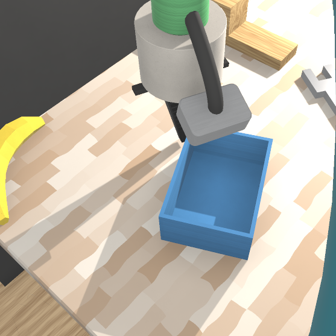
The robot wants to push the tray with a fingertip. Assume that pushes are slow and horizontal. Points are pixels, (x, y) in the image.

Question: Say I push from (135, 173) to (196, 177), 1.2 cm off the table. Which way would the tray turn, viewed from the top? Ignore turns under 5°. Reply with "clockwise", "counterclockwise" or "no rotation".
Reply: clockwise
